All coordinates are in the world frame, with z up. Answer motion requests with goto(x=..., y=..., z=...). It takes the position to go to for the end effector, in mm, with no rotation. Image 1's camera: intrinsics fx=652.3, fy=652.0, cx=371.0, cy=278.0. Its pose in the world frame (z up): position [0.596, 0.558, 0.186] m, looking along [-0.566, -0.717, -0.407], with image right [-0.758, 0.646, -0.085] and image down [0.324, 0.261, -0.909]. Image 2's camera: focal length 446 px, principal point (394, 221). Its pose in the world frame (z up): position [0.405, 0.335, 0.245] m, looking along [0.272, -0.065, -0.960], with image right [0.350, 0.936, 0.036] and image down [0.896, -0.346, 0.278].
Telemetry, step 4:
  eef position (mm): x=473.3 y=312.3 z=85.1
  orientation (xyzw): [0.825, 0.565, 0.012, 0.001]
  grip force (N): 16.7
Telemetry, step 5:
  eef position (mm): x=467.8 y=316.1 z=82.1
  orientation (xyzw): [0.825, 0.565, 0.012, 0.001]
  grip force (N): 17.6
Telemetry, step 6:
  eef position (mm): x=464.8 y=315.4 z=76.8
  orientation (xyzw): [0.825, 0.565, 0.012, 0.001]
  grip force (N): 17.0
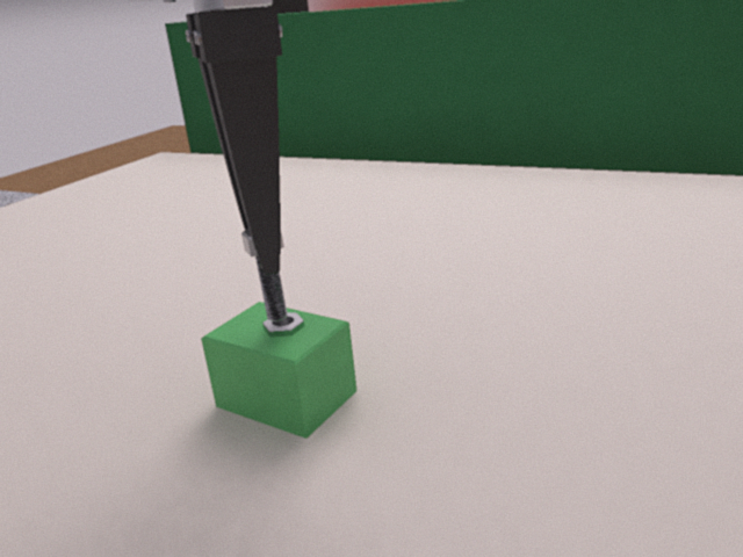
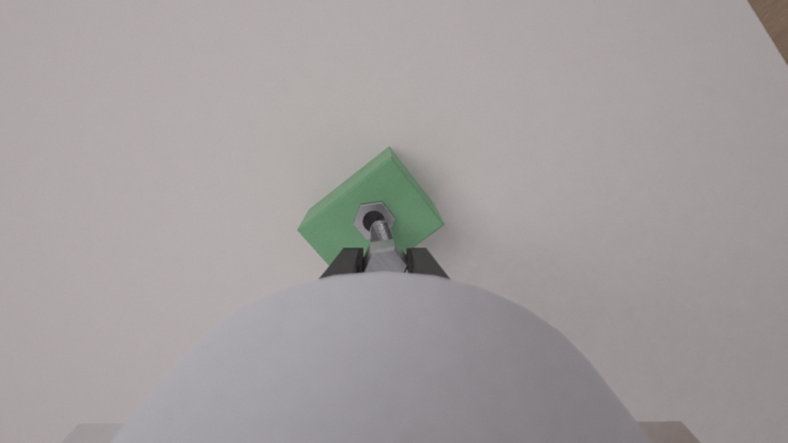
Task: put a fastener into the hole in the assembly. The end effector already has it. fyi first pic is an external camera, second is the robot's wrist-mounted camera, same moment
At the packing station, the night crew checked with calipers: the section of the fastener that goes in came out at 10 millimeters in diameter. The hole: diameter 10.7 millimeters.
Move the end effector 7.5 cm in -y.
goto(x=464.8, y=240.4, z=76.8)
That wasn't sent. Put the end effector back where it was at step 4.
goto(x=473.3, y=312.3, z=85.1)
